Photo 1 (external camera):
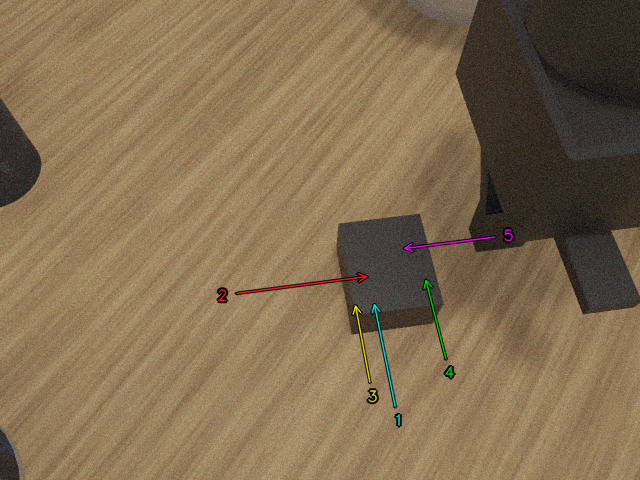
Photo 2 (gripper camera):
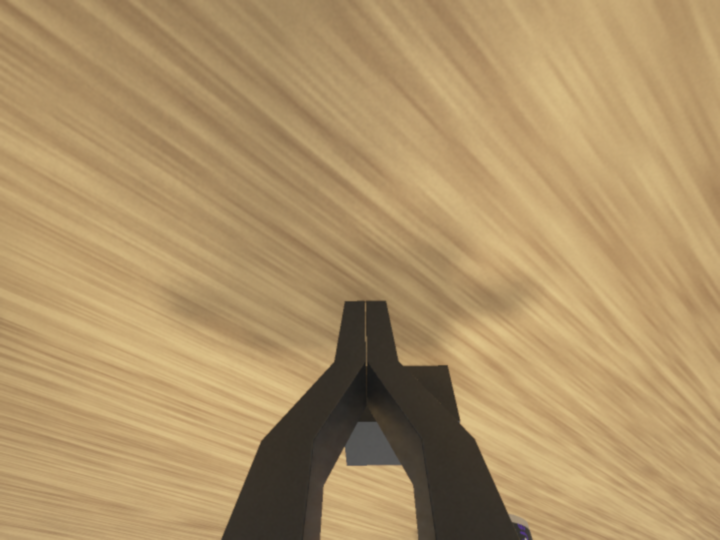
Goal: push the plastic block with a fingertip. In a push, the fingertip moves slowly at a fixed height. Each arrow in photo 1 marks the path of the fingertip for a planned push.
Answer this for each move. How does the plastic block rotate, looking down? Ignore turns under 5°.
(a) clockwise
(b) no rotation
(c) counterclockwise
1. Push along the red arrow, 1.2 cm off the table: b
